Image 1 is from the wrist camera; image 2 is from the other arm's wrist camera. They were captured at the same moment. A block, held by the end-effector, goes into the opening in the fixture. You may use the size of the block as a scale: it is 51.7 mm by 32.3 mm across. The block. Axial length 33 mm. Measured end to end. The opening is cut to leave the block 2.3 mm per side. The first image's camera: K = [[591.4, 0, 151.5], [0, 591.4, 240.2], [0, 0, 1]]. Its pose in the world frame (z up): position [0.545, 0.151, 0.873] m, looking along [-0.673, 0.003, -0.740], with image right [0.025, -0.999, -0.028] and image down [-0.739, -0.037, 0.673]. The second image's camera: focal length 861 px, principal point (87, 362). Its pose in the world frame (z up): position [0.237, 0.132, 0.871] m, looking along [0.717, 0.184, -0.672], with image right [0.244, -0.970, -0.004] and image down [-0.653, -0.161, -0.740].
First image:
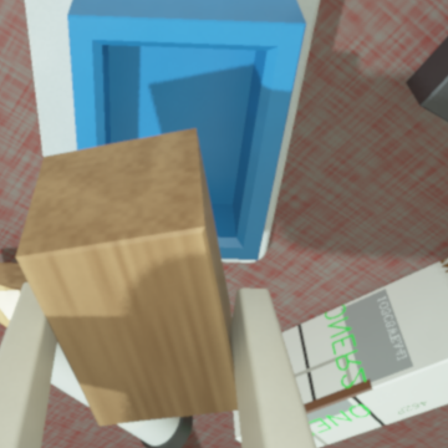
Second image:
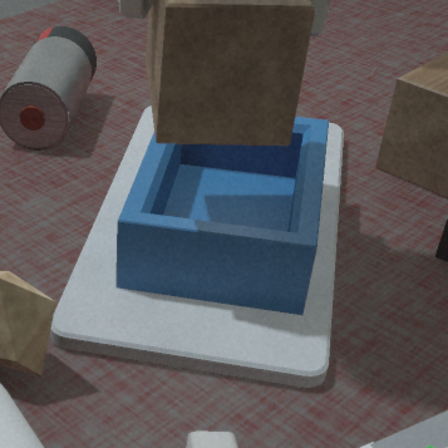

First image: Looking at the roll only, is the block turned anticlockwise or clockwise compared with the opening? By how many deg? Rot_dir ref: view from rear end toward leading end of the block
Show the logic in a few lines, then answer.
Across its leading end, its midline runs from (82, 245) to (212, 224)
Matched to the opening, that would run from (80, 233) to (212, 237)
So it's rolled about 14° anticlockwise
=> 14 degrees anticlockwise
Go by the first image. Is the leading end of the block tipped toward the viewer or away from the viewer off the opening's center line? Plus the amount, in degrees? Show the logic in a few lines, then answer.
Leading end at (146, 235)
30 mm back along its center line: (143, 333)
If it were straight, that would be at (141, 336)
The difference has a component of 3.3 px toward the viewer
At about 3.23 px/mm, that's 3.3 / 3.23 = 1.0 mm
Its rear end leans asin(1.0 / 30) = 2° that way, so its leading end points away from the viewer
=> 2 degrees away
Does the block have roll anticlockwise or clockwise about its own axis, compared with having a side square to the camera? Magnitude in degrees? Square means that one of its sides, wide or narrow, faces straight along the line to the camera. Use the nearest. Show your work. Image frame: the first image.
Across its leading end, its midline runs from (82, 245) to (212, 224)
Square to the camera, that would run from (80, 233) to (212, 237)
So it's rolled about 14° anticlockwise
=> 14 degrees anticlockwise
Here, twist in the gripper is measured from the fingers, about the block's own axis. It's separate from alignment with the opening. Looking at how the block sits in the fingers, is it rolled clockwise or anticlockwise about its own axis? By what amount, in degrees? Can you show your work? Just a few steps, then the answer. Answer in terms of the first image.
Across its leading end, its midline runs from (82, 245) to (212, 224)
Square in the fingers, that would run from (80, 233) to (212, 237)
So it's rolled about 14° anticlockwise
=> 14 degrees anticlockwise
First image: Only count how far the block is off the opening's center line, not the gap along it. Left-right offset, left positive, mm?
7.2 mm
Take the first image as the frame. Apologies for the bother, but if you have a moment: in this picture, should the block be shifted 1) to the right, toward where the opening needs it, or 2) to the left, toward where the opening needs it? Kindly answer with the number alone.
1
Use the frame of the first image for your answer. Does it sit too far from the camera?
Yes.
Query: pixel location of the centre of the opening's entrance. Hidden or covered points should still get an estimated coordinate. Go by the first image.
(177, 157)
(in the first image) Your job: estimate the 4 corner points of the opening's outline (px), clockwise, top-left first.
(101, 48), (268, 54), (237, 242), (107, 237)
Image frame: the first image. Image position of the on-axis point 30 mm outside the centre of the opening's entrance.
(178, 237)
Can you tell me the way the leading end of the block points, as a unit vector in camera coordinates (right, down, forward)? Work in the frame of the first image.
[0.01, -0.65, 0.76]
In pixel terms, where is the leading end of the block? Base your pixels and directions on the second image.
(211, 100)
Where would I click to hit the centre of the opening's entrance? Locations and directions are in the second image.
(232, 165)
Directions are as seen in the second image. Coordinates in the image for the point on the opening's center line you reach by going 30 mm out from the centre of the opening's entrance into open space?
(244, 63)
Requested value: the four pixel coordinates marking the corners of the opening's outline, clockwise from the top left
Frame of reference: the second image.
(184, 114), (304, 127), (290, 227), (149, 209)
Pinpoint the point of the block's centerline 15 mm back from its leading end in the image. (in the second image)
(218, 43)
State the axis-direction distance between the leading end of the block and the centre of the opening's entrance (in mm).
22.0
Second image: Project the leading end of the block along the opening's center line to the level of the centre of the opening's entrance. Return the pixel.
(204, 174)
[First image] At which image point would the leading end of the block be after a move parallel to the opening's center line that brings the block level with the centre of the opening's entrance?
(149, 179)
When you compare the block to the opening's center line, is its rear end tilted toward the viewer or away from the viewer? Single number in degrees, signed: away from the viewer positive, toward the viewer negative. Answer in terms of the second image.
+2
